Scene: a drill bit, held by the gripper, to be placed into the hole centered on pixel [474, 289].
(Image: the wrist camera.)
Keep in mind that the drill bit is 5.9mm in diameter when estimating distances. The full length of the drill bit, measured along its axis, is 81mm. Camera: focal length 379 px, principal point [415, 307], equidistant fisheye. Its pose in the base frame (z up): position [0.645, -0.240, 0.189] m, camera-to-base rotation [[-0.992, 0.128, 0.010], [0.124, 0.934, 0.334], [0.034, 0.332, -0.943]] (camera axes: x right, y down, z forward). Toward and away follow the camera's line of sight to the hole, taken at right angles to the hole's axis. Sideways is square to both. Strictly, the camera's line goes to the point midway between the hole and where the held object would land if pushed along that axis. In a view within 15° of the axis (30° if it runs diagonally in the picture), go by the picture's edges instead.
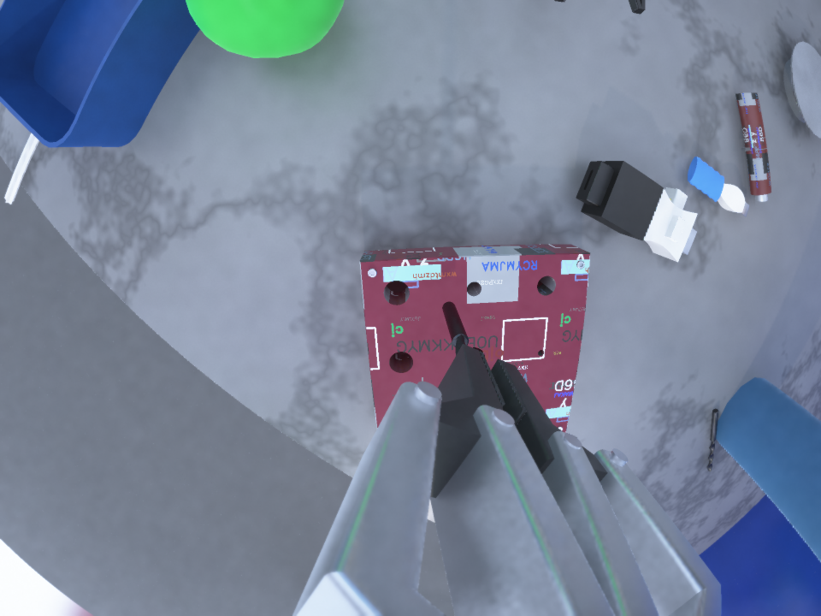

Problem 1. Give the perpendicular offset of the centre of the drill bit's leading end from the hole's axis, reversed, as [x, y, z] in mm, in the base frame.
[-13.2, -4.3, 0.0]
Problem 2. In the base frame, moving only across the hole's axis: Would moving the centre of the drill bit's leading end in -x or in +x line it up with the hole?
-x
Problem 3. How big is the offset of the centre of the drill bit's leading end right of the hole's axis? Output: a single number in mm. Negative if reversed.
-13.9
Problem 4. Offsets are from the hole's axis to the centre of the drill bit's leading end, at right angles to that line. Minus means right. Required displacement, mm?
-13.9 mm
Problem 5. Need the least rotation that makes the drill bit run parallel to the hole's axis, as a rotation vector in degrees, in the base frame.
[0, 0, 0]
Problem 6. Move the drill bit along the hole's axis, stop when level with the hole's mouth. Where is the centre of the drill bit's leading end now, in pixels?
[446, 301]
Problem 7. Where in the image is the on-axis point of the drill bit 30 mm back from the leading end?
[458, 334]
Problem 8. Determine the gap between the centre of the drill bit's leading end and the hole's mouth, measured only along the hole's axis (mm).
8.3 mm
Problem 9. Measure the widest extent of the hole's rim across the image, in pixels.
15 px
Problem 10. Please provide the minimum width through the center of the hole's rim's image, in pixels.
14 px
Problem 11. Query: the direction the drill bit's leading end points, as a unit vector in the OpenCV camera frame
[-0.03, -0.33, 0.94]
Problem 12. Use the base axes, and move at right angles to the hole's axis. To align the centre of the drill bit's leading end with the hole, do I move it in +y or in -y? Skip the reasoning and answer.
-y
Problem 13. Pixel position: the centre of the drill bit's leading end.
[448, 307]
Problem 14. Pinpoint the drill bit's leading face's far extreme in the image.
[451, 311]
